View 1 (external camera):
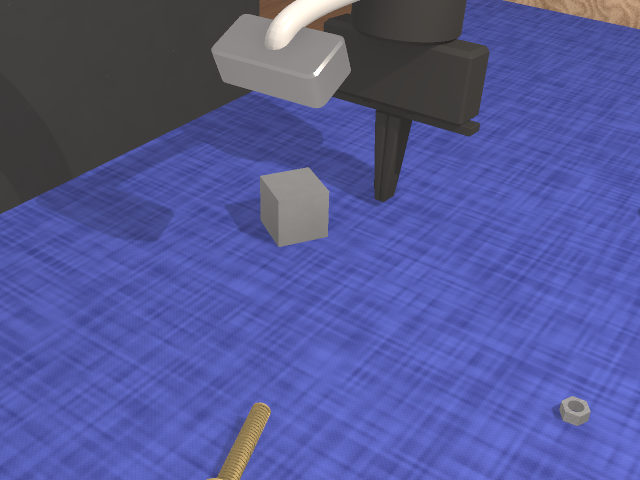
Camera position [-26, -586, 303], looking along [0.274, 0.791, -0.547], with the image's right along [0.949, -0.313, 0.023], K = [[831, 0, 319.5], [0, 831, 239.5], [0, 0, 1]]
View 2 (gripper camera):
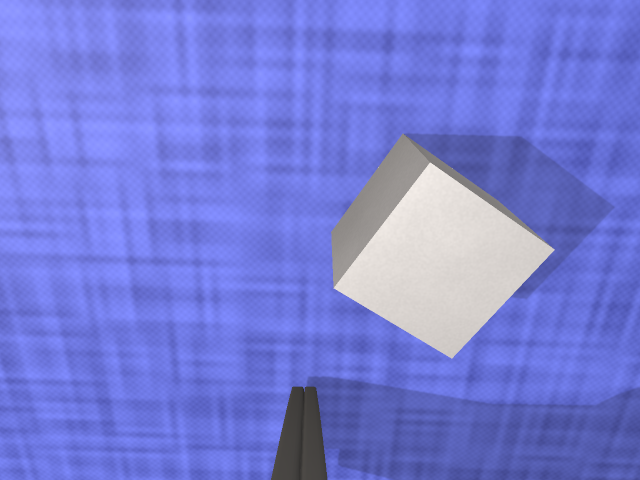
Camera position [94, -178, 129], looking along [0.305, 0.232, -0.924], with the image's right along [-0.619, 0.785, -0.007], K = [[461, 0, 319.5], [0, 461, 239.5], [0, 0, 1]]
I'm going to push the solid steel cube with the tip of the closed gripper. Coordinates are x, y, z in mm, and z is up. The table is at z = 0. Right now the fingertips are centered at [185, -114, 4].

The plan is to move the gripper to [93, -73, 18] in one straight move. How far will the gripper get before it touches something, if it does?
All the way
